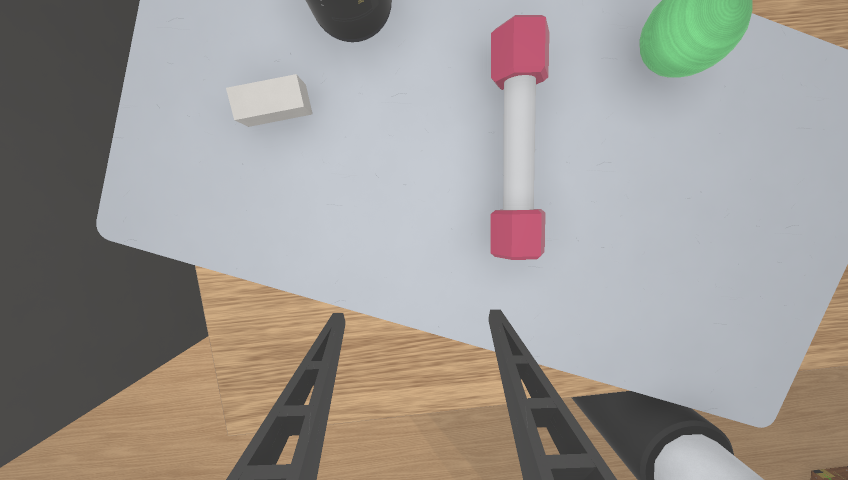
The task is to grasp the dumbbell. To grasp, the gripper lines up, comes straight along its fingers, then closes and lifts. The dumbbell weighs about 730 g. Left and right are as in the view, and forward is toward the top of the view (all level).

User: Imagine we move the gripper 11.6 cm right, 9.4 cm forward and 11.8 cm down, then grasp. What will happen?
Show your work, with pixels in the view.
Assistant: Open fingertips: (520, 148) and (599, 147)
Their height above the table: 2.0 cm
Way in: a finger hits the dumbbell at (523, 159).
Answer: A finger hits the dumbbell on the way in.
